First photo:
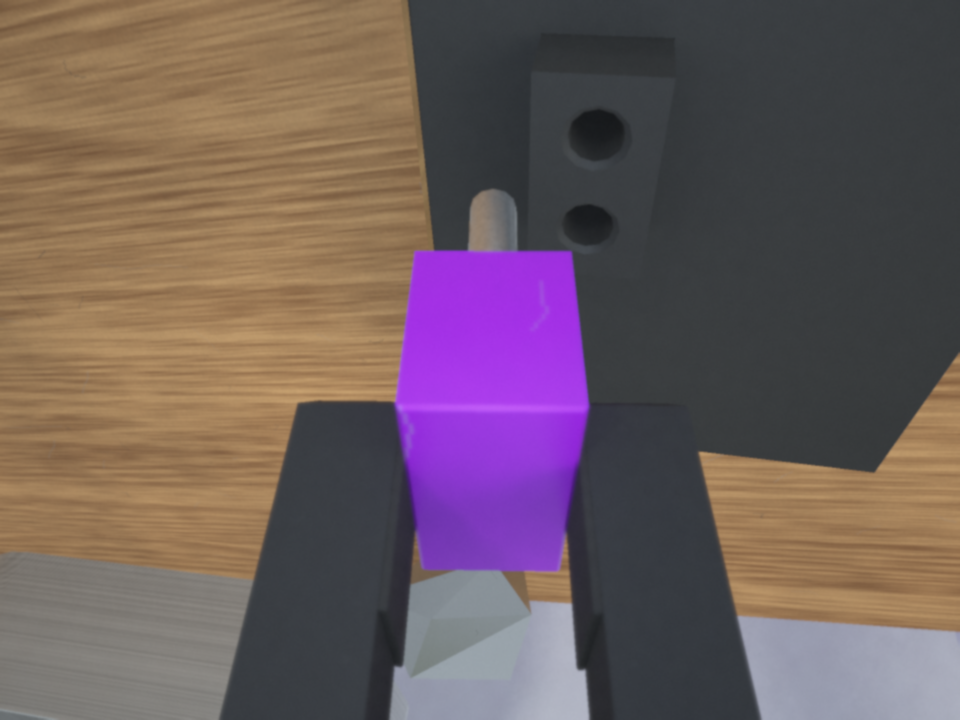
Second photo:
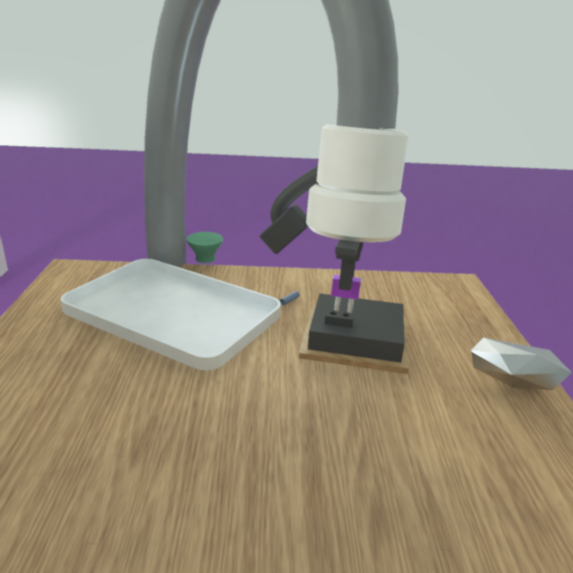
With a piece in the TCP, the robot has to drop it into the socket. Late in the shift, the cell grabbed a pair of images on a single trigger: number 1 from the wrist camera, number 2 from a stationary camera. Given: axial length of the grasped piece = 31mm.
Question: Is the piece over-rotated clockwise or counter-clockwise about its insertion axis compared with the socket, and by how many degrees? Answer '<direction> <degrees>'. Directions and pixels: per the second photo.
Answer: clockwise 2

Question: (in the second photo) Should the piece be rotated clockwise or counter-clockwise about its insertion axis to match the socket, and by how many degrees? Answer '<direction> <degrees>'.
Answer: counter-clockwise 2

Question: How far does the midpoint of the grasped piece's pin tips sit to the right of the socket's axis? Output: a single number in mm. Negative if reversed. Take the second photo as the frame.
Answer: 2.8

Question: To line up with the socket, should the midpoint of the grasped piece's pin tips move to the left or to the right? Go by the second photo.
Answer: left

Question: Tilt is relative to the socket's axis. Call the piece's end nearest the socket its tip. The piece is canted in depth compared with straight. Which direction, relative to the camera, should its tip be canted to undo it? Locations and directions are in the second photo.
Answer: Away from the camera

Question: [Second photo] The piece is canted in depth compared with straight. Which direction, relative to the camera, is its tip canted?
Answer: Toward the camera

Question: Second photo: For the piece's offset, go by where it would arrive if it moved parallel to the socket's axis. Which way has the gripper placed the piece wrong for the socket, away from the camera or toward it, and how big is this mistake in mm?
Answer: Toward the camera, 10.1 mm.

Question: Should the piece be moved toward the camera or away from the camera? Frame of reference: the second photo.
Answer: away from the camera

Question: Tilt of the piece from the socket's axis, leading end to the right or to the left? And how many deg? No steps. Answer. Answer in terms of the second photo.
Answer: left, 1°
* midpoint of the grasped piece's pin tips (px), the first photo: (492, 253)
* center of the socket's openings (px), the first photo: (591, 186)
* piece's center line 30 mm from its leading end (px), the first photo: (491, 488)
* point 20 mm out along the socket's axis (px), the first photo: (577, 305)
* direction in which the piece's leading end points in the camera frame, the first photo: [0.02, -0.74, 0.67]
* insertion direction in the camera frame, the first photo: [0.17, -0.73, 0.66]
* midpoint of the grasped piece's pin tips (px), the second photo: (343, 310)
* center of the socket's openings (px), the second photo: (339, 314)
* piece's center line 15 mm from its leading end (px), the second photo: (345, 295)
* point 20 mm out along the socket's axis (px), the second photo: (341, 295)
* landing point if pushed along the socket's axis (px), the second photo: (342, 319)
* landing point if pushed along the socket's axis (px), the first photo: (505, 203)

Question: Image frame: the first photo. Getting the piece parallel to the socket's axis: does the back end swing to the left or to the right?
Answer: left

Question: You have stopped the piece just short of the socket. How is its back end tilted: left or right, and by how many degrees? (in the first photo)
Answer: Right, 9°

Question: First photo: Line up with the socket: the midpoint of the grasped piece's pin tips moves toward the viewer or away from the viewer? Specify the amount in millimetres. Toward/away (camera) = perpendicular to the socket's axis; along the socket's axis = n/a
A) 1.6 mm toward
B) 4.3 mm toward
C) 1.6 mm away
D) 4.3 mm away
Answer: B
